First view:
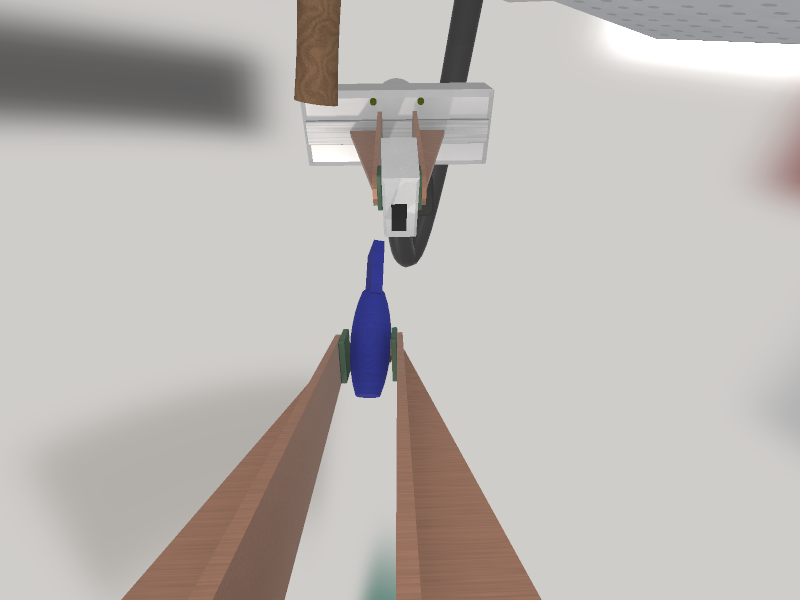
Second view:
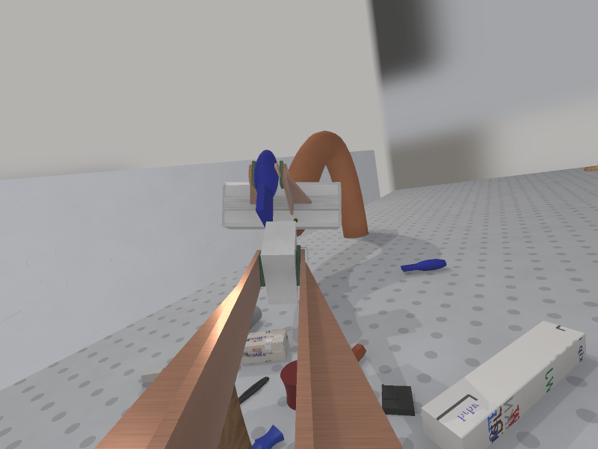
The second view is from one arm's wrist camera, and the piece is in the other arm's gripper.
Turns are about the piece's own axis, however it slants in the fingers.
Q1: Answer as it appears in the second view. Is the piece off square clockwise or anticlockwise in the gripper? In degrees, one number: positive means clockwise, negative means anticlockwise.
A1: -15

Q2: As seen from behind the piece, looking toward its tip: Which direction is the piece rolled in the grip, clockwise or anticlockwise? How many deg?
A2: Clockwise, 15°

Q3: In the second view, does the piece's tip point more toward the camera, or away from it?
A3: Toward

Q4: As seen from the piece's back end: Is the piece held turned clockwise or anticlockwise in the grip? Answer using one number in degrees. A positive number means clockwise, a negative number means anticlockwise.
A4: 15
